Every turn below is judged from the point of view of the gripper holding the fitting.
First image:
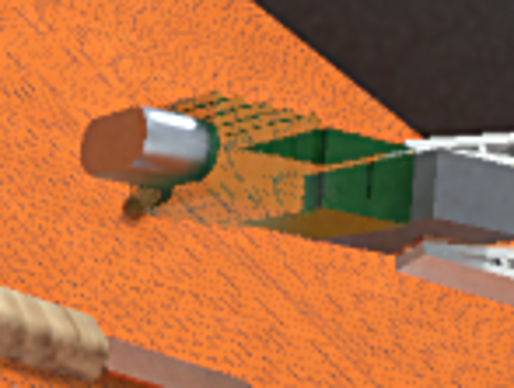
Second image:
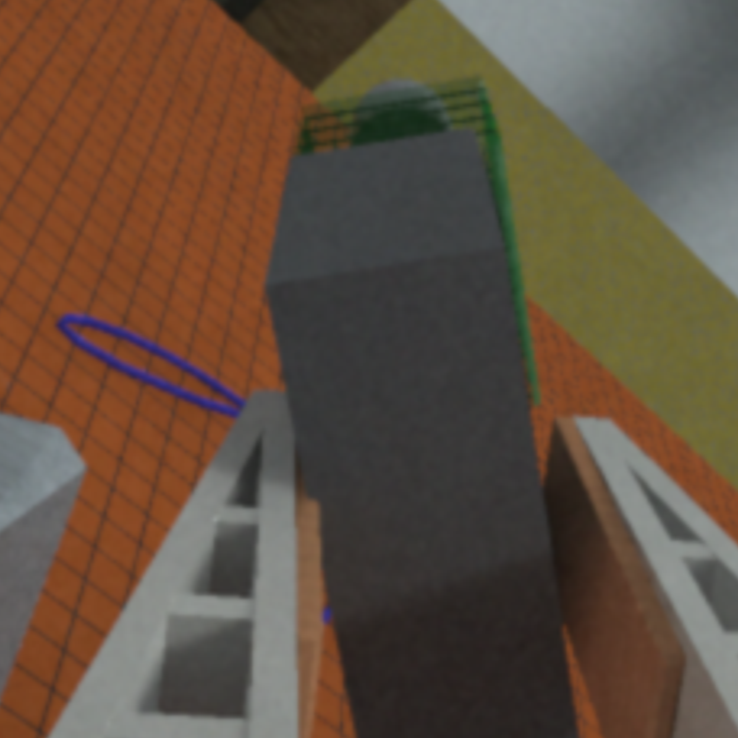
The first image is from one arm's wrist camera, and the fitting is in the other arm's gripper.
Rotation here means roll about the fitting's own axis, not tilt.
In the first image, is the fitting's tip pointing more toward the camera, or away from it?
toward
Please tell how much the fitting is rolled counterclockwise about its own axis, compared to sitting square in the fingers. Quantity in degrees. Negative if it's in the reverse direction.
17
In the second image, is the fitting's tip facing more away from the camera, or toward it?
away
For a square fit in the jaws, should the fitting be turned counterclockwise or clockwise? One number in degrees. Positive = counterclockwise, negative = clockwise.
-17
